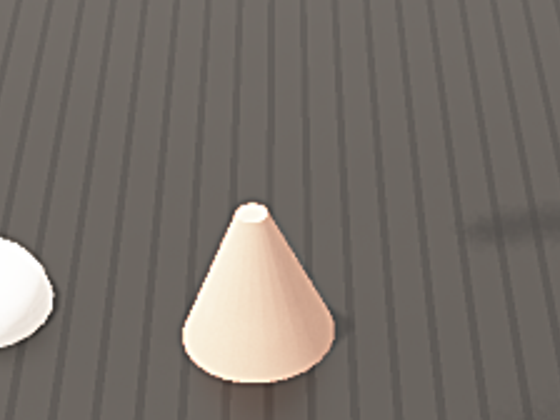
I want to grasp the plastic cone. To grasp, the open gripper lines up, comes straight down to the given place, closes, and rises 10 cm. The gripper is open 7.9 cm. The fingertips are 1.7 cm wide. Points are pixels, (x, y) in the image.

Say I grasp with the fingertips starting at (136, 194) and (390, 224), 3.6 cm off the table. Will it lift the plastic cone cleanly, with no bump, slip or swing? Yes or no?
No
